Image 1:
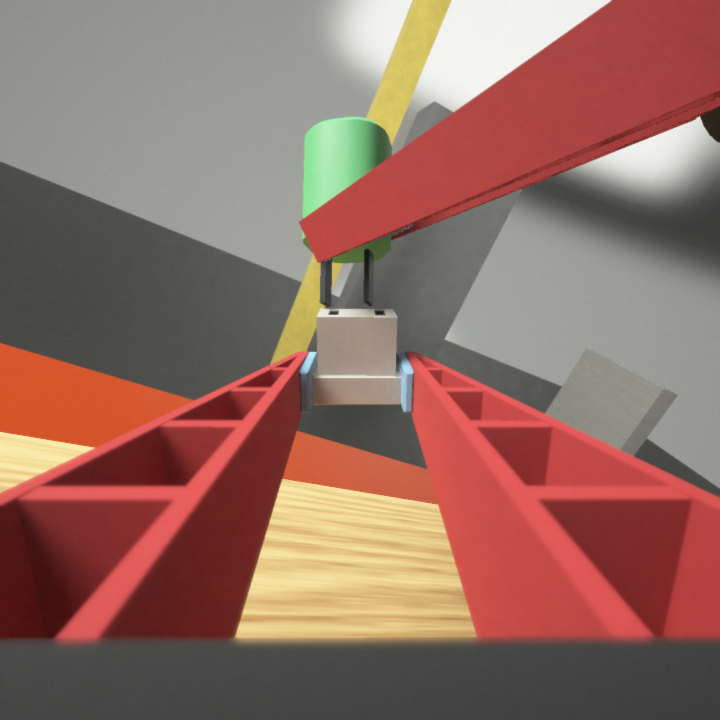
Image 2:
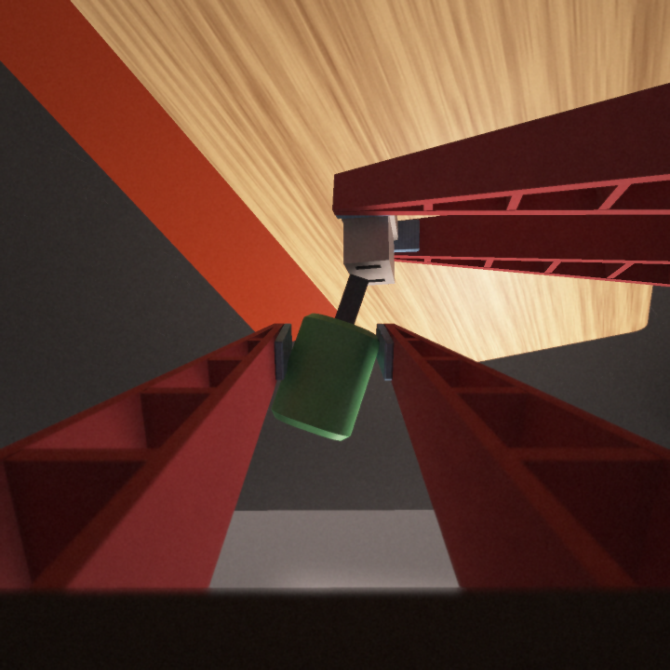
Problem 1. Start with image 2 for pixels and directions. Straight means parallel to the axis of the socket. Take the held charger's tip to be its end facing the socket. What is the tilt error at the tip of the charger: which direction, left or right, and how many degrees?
Right, 19°
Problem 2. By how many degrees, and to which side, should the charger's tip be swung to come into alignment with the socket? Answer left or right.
19 degrees, left
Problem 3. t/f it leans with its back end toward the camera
false
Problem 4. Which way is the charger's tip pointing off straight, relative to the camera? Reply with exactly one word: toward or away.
toward
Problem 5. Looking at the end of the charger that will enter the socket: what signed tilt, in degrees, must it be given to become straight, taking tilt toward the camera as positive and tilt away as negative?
-2°
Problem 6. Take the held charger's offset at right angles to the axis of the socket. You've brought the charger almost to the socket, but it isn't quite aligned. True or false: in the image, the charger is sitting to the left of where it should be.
True
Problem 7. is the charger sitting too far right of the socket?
no
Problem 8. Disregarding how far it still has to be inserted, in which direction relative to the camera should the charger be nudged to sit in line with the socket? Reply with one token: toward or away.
toward
